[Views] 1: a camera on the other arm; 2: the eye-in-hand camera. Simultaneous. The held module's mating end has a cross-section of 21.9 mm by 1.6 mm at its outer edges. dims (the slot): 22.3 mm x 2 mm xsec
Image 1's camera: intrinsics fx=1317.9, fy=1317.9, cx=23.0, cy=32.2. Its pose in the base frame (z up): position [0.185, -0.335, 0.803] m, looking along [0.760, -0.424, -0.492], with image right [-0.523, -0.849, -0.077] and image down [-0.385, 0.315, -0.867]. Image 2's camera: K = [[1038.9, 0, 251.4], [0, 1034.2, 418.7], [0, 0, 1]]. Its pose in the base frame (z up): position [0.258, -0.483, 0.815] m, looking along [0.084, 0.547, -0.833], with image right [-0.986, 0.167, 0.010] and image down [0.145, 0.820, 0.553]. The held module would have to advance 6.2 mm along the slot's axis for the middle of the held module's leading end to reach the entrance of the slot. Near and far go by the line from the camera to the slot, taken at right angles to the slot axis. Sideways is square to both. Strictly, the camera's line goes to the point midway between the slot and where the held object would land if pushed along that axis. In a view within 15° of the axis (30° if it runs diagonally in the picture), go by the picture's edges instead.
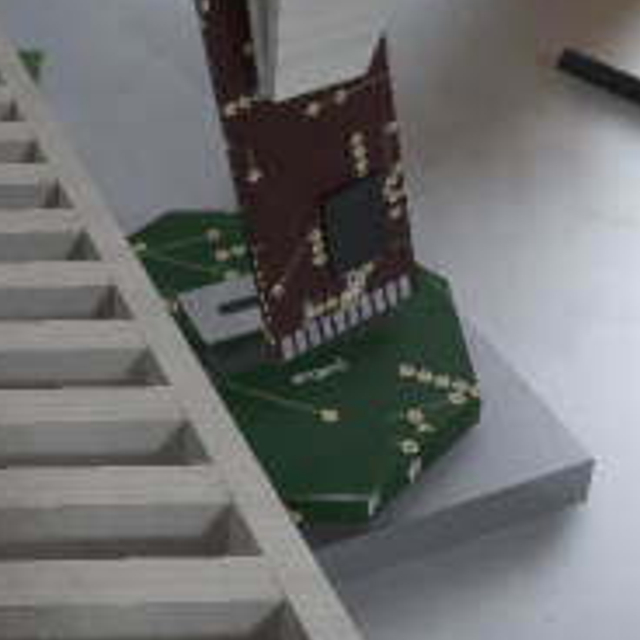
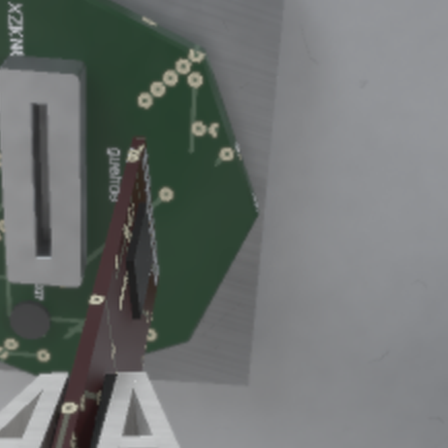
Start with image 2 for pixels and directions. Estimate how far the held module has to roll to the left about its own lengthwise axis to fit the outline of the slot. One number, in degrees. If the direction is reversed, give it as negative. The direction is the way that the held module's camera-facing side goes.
-6

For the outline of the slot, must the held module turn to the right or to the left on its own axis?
Right

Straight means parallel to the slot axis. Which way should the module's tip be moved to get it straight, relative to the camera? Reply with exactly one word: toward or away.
away

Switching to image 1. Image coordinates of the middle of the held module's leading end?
(345, 326)

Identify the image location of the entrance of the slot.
(291, 290)

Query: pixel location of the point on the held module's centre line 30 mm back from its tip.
(314, 142)

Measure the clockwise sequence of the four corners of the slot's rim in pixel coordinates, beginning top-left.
(216, 306), (357, 266), (364, 275), (222, 315)

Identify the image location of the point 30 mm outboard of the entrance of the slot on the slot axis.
(296, 114)

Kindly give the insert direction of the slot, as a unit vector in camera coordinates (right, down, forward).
[0.08, 0.87, 0.49]

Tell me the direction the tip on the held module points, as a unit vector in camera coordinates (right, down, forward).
[0.24, 0.84, 0.49]

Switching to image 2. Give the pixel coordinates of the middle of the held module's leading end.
(146, 210)

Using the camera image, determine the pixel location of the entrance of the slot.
(41, 184)

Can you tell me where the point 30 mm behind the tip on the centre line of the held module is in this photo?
(116, 349)

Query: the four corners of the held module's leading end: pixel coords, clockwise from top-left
(133, 136), (145, 136), (159, 277), (148, 276)

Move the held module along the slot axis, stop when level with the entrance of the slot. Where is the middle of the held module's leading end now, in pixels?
(150, 193)

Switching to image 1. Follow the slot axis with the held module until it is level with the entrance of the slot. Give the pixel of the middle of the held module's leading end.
(343, 361)

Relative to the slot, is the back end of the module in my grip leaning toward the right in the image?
No

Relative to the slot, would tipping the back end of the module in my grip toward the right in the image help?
Yes

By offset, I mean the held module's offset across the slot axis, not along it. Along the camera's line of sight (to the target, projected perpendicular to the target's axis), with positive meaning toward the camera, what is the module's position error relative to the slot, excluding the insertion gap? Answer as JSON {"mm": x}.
{"mm": 13}
